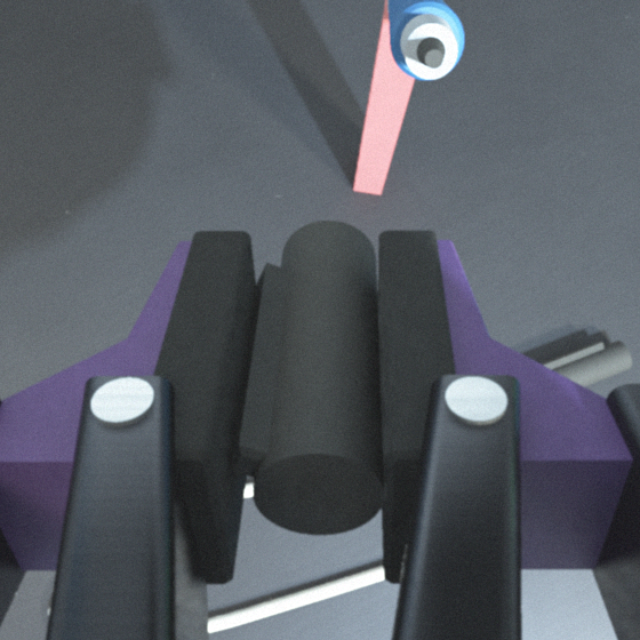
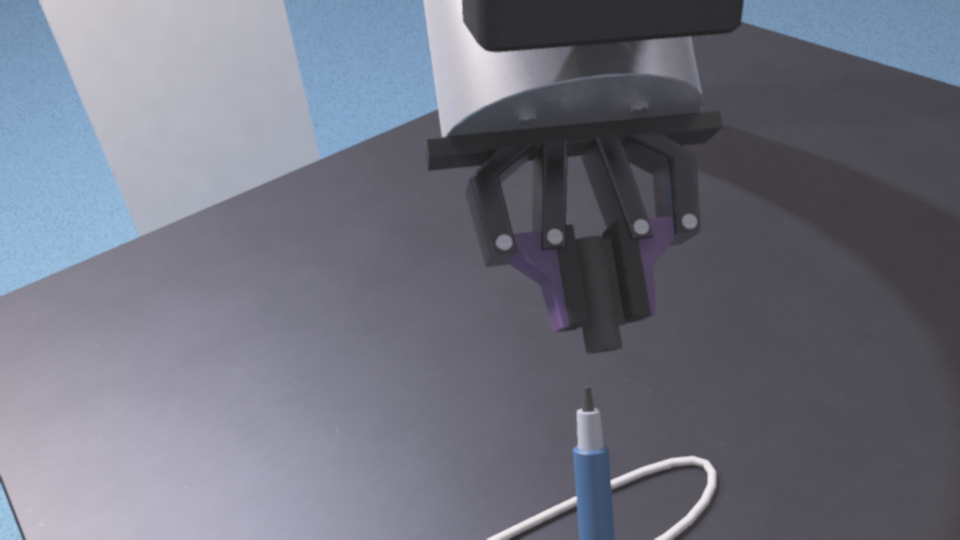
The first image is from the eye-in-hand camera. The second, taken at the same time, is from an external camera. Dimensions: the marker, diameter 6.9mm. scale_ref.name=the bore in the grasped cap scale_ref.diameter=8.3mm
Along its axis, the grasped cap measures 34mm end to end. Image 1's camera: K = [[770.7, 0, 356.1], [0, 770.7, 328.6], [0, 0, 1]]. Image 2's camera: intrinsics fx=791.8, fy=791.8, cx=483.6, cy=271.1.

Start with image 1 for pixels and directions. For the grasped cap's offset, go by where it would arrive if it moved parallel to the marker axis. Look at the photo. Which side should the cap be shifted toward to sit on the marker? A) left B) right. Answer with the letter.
B
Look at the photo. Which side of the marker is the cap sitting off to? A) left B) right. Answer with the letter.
A
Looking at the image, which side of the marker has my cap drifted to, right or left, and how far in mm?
Left, 11.6 mm
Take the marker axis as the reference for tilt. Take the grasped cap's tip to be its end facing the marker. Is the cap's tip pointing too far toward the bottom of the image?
No
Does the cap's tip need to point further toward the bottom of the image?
Yes
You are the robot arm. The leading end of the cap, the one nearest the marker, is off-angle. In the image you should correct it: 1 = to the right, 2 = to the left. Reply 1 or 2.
1
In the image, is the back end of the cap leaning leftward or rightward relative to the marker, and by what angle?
Rightward, 2°
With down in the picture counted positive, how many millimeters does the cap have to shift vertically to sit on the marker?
-21.6 mm
